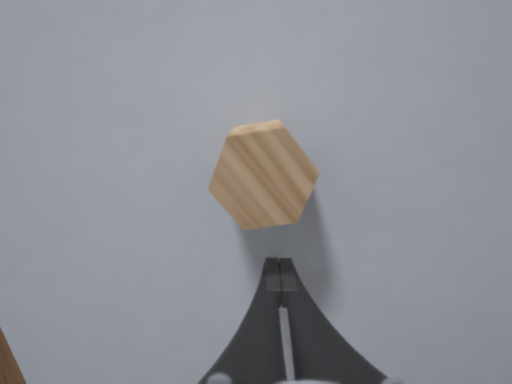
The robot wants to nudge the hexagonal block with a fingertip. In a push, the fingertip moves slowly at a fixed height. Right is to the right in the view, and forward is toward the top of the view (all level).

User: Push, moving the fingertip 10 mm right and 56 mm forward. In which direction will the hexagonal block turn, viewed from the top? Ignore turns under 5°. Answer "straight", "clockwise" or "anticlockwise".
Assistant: anticlockwise

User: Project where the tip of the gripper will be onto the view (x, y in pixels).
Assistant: (303, 147)

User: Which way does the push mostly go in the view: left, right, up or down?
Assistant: up

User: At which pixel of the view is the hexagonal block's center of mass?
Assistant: (262, 169)

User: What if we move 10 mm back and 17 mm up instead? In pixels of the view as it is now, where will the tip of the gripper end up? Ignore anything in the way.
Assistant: (280, 306)

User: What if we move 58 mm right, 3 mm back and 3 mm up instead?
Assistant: (404, 275)

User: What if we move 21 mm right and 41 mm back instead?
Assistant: (318, 338)

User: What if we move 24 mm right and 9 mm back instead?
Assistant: (328, 282)
